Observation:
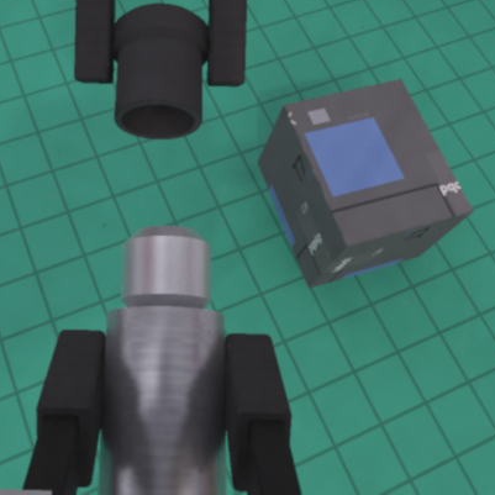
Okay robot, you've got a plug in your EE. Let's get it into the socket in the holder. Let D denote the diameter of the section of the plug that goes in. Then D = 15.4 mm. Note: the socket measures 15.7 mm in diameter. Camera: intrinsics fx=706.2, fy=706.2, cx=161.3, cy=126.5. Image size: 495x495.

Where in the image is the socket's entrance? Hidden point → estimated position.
[158, 121]

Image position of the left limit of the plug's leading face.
[136, 232]

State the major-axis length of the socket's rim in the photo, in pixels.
73

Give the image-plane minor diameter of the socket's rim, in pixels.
32

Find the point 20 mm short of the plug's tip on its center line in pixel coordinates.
[164, 352]

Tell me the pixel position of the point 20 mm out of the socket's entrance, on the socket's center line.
[155, 211]

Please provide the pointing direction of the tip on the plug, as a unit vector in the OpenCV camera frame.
[0.02, -0.92, 0.38]

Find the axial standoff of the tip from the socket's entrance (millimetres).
29

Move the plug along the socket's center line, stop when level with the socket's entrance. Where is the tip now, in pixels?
[170, 87]

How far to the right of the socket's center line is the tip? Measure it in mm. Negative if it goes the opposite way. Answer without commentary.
2

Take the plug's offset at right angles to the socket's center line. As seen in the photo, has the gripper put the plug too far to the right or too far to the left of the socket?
It has put it too far to the right.

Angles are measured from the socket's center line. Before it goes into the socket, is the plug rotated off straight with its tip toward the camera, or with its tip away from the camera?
It's rotated with its tip toward the camera.

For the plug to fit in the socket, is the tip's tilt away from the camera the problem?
No

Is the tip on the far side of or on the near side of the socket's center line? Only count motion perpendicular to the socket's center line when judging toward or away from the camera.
Near side

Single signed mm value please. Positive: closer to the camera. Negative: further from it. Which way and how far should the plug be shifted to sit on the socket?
-15

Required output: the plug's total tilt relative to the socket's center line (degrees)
3
